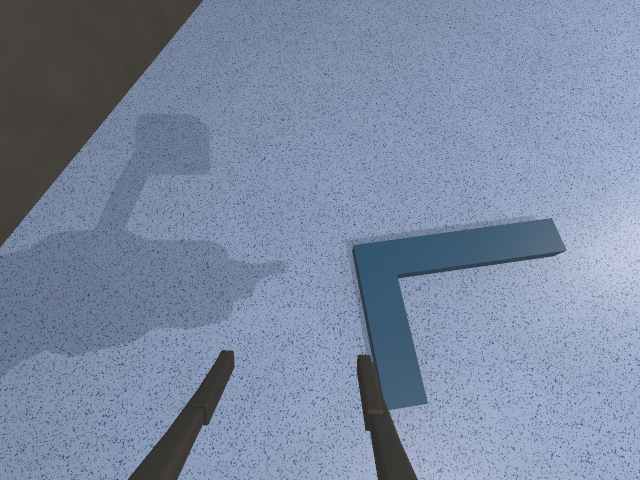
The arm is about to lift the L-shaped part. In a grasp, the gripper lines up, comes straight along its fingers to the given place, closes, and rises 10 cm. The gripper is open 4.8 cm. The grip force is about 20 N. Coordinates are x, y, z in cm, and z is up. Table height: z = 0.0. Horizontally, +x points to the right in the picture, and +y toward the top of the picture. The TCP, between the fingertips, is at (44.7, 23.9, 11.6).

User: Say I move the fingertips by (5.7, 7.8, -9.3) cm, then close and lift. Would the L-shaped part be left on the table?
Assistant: Yes
